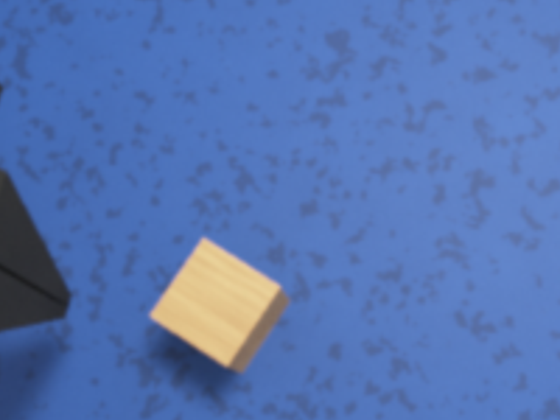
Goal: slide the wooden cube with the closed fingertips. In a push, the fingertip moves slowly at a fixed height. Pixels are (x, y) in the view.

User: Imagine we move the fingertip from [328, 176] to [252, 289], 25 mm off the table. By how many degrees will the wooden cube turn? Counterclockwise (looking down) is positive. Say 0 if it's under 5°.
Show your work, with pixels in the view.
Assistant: In the view, it goes mostly down.
The center of mass is at [223, 308]. Projected to the push's height, it's at [220, 305].
The push's line passes right of the center of mass.
Pushing down, right of the center of mass, turns it clockwise.
Answer: -10
